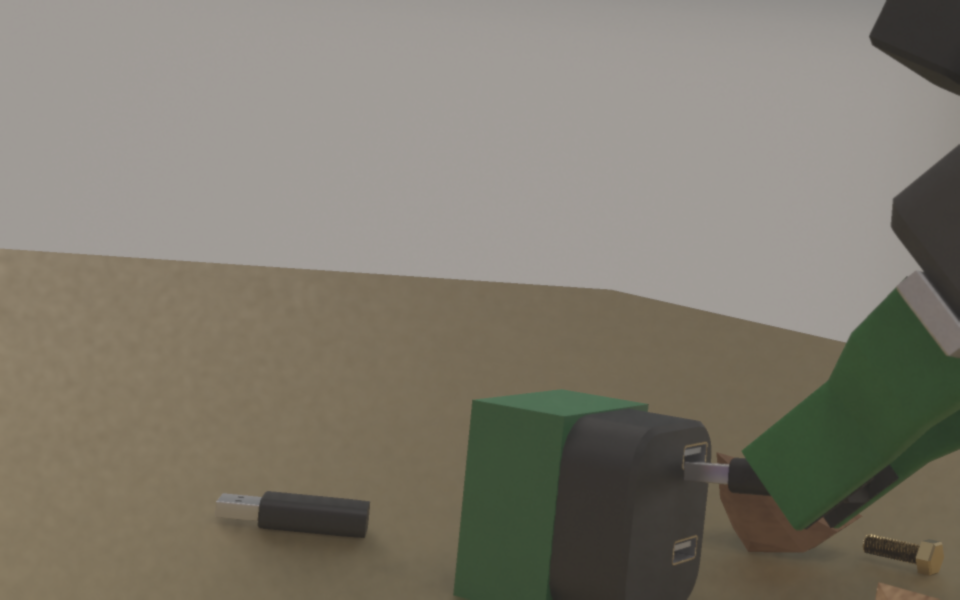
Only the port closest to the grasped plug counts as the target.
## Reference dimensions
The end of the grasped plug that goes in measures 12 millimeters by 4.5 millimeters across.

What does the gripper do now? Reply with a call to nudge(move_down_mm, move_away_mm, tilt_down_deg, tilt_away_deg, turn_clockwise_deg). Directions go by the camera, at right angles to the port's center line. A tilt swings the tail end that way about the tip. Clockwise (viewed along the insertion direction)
nudge(-3.9, 3.4, 6, 0, -6)
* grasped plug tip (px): [693, 471]
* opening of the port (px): [694, 455]
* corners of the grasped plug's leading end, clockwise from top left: [684, 462], [704, 462], [703, 481], [683, 480]
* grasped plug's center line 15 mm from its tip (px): [751, 476]
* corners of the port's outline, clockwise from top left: [685, 447], [706, 443], [704, 463], [682, 468]
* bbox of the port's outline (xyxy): [682, 443, 706, 468]
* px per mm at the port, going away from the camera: 1.7
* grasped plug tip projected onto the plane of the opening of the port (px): [686, 470]
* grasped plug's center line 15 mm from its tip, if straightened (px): [751, 482]
